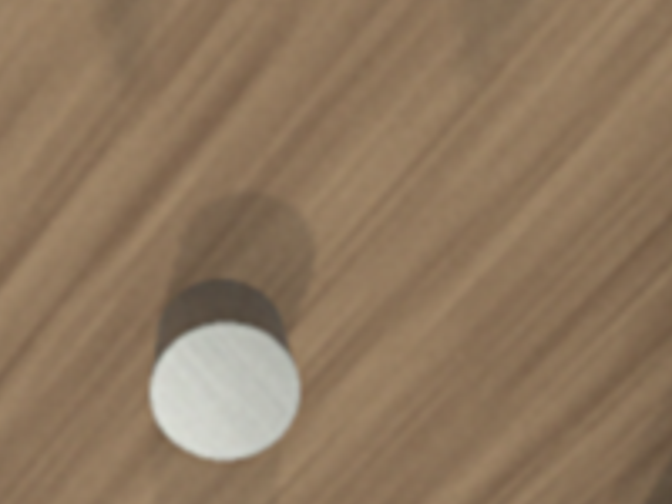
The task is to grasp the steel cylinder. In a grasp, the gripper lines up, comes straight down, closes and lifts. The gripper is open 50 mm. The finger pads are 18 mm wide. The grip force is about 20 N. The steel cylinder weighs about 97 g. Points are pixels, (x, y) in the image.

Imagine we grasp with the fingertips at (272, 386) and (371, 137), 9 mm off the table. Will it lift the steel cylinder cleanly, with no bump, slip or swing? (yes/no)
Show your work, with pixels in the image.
Way in: a finger hits the steel cylinder at (227, 411).
Answer: no
